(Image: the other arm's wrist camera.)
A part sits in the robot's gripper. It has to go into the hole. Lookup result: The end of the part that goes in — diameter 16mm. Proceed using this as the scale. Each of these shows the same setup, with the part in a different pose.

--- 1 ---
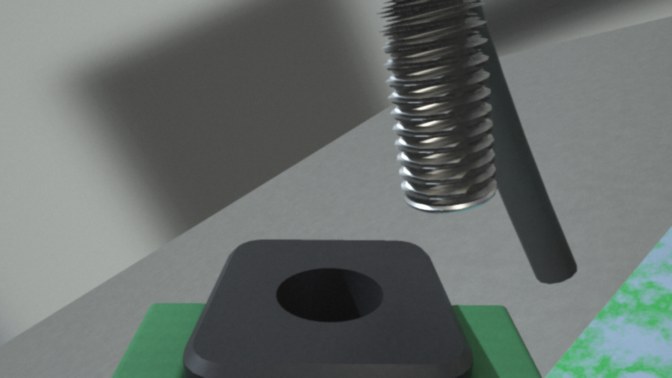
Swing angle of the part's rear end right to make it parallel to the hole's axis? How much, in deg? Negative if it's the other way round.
10
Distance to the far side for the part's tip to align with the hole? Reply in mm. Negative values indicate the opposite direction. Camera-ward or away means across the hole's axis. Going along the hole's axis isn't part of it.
-12.7
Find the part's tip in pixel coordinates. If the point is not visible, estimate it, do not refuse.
[449, 194]
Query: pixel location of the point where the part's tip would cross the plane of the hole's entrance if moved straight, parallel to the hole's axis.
[443, 264]

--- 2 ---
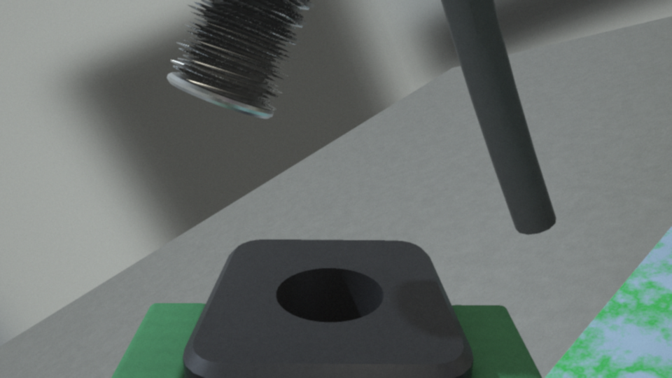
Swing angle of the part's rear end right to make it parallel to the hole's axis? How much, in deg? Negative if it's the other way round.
-21
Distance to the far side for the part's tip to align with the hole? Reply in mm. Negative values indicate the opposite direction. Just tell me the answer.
-3.9
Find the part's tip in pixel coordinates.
[220, 99]
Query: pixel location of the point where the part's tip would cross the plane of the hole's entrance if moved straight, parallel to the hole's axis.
[231, 285]

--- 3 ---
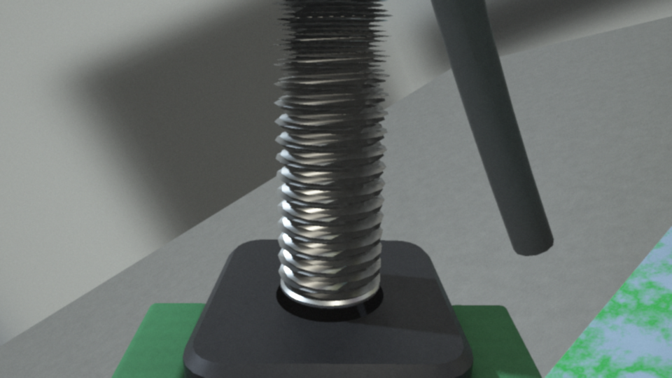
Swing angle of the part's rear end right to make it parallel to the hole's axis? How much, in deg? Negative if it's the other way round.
0
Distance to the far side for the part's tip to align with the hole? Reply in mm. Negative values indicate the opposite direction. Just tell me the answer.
0.0
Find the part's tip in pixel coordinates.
[330, 284]
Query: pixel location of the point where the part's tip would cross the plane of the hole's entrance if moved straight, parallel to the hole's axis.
[329, 292]

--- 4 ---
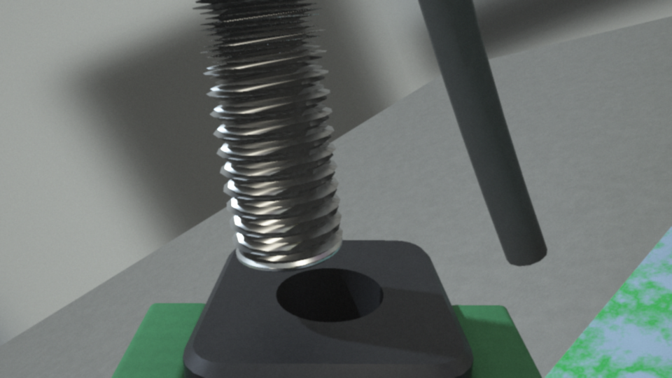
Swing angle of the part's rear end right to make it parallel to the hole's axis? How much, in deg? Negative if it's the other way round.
6
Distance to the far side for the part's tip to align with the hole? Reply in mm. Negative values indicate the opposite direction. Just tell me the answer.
2.9
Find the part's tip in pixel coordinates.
[290, 247]
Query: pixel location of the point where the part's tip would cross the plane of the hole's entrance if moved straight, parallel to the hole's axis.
[291, 302]

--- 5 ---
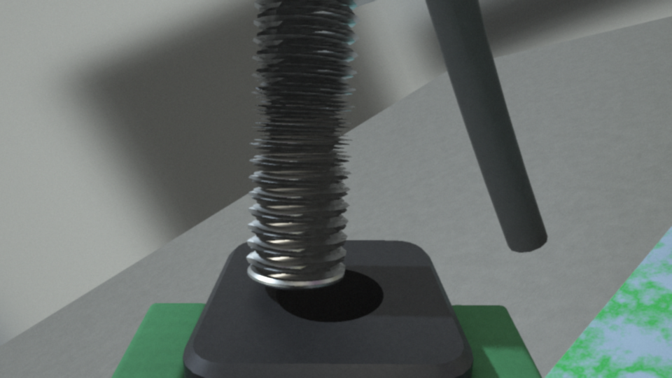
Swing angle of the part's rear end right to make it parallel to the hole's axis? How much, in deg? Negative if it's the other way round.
-3
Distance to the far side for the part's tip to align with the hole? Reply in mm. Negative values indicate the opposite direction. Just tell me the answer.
-2.2
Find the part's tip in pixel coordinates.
[296, 274]
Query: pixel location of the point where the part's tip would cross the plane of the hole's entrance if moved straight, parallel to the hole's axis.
[296, 285]

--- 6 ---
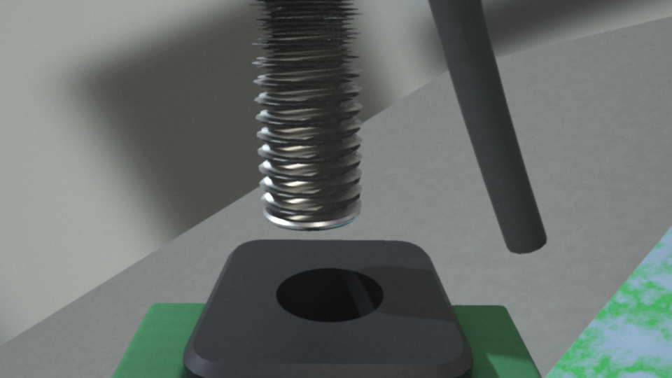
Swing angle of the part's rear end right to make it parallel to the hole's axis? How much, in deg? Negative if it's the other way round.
1
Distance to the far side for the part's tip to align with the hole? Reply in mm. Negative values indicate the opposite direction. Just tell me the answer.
-4.0
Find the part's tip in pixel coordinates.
[312, 213]
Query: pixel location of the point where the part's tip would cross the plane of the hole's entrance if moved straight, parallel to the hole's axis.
[312, 280]

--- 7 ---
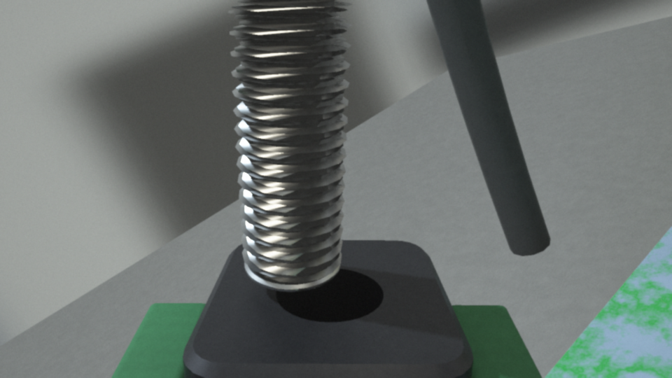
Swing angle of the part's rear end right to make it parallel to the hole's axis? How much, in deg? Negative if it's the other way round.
-1
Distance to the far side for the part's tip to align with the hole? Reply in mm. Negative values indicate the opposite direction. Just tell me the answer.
-3.5
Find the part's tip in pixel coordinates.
[292, 264]
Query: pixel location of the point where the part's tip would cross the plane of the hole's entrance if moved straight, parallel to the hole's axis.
[293, 281]
